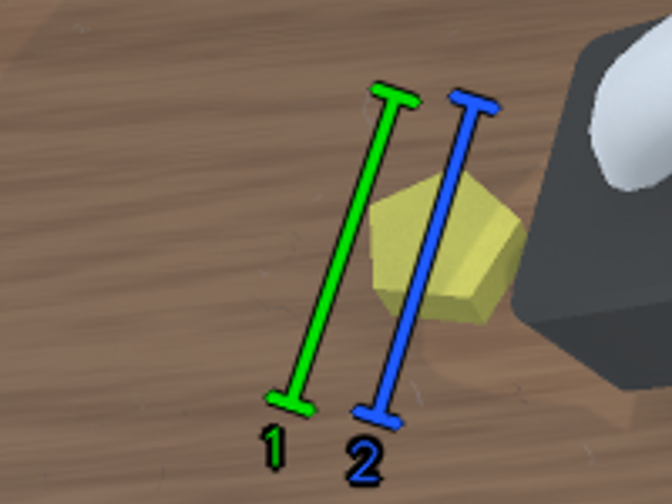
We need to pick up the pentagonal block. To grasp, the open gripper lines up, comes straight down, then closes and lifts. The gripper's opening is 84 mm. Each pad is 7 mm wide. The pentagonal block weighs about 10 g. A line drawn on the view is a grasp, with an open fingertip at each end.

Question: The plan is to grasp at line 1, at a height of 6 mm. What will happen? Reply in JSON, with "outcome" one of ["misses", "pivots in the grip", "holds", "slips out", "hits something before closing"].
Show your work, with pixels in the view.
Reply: Open fingertips: (290, 403) and (395, 95)
Way in: clear.
Between the pads: nothing. They close 3 mm to the side of it.
Answer: {"outcome": "misses"}
